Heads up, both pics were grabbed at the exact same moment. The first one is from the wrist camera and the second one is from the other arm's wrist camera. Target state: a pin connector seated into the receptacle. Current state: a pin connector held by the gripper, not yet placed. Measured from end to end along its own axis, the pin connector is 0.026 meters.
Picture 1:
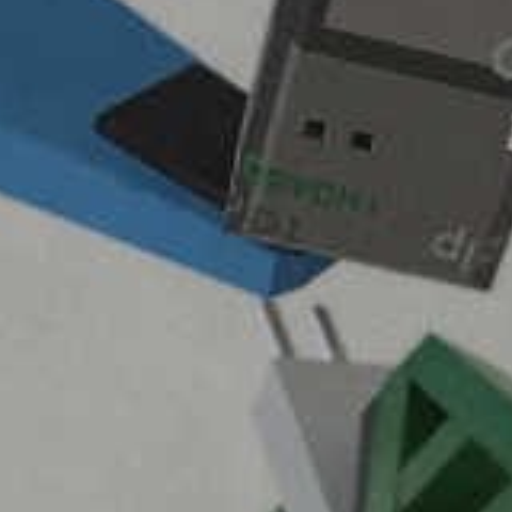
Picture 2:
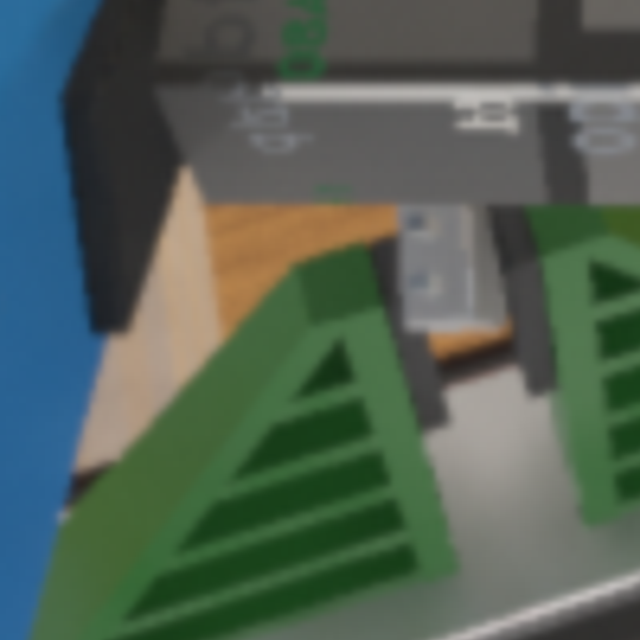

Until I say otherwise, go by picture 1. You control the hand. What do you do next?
Tilt the pin connector's back end 19 degrees left, pivoting on its tip. Roll it 5 degrees counterclockwise, as seen from its back end. Move the pin connector 0.0019 m right and 0.0026 m towards the camera. Then slide it straight in.
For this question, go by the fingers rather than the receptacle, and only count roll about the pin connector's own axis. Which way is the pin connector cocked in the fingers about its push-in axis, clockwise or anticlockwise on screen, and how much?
anticlockwise, 13°
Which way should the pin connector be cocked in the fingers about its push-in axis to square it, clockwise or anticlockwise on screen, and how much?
clockwise, 13°
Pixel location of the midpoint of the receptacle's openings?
(339, 136)
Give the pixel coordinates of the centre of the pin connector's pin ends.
(291, 308)
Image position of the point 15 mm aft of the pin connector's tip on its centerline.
(354, 470)
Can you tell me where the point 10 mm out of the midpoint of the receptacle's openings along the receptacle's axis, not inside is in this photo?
(330, 218)
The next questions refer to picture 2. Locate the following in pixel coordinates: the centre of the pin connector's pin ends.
(417, 252)
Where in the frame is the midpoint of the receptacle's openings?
(442, 109)
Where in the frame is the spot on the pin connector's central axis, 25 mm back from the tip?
(469, 270)
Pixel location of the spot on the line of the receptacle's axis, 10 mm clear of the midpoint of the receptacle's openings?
(457, 182)
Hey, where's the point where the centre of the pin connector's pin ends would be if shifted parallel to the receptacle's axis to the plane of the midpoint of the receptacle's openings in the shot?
(388, 135)
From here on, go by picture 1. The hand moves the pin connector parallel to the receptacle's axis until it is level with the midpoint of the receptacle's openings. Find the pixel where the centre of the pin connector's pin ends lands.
(309, 164)
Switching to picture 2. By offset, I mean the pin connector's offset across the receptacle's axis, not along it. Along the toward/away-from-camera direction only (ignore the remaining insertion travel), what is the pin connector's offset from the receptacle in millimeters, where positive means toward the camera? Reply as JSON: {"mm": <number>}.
{"mm": 0.7}
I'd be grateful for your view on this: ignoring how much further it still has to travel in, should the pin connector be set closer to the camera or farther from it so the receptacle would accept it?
farther
